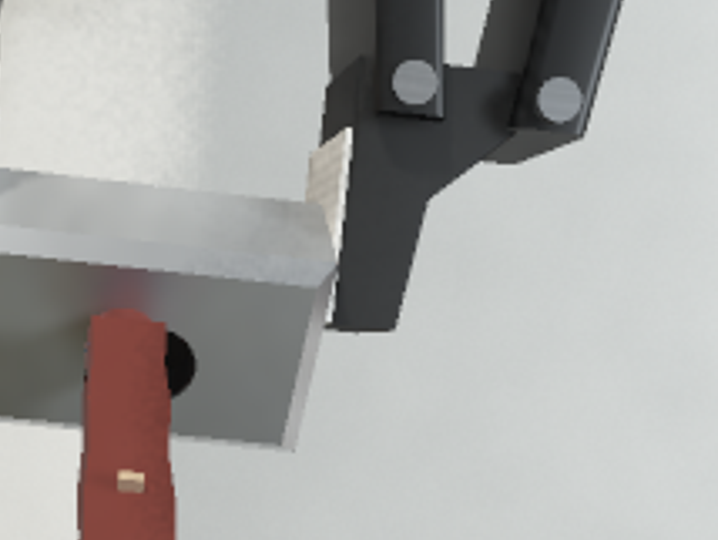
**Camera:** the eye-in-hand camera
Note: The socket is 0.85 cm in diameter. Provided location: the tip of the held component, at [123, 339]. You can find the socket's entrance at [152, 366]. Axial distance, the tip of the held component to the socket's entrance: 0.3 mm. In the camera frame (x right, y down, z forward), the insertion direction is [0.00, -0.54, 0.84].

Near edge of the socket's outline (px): [151, 330]
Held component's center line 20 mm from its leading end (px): [123, 444]
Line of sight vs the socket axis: 31.3°
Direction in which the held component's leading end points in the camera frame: [0.00, -0.52, 0.86]
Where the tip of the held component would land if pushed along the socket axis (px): [123, 337]
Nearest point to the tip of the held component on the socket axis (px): [152, 367]

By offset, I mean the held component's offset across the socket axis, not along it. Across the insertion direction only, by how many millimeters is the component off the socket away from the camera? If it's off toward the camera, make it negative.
-3 mm

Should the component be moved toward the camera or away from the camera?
away from the camera

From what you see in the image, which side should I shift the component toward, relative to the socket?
The right

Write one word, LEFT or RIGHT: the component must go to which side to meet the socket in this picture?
RIGHT

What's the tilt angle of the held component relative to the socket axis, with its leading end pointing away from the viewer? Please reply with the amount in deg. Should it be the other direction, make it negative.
1.8

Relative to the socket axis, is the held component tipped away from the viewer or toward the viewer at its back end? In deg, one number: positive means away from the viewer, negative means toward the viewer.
-1.8
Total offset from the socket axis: 0.005 m
